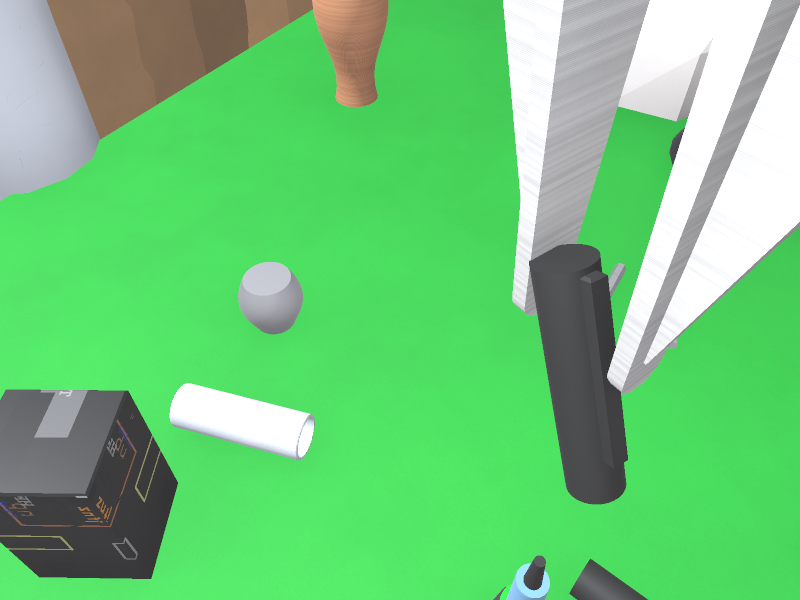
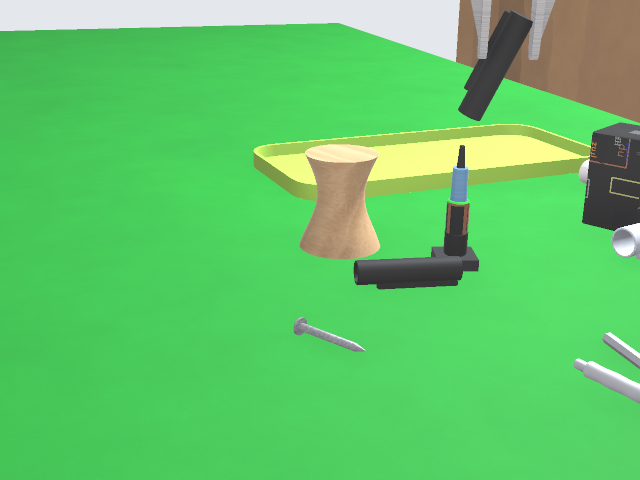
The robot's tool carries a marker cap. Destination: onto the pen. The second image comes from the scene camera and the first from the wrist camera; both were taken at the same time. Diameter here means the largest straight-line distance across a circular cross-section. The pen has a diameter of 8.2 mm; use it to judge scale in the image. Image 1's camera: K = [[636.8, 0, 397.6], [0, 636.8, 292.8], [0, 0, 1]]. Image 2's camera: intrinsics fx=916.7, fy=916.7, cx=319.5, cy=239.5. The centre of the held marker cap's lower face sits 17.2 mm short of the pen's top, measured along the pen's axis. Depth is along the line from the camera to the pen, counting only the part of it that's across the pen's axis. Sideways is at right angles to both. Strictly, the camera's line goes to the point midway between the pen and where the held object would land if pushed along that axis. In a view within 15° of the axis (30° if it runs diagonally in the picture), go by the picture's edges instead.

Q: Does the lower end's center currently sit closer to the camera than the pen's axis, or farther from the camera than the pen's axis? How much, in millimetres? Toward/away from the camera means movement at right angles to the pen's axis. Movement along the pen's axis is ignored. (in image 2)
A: closer, 12.4 mm
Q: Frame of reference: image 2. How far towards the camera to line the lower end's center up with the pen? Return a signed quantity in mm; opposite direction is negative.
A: -12.4
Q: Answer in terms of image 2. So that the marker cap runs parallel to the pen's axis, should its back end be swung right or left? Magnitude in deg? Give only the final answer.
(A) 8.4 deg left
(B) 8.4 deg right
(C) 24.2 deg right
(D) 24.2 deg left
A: D
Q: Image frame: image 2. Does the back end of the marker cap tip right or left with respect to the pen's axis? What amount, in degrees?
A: right, 24.2 deg
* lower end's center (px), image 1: (595, 483)
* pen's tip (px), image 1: (539, 561)
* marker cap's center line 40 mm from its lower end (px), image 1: (570, 304)
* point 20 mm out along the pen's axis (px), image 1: (556, 518)
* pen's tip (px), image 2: (462, 145)
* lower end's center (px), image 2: (468, 115)
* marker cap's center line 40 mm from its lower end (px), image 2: (512, 34)
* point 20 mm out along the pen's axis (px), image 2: (465, 103)
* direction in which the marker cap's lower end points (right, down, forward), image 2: [-0.42, 0.83, 0.36]
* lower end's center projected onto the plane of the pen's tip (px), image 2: (466, 152)
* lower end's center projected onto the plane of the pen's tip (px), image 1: (578, 522)
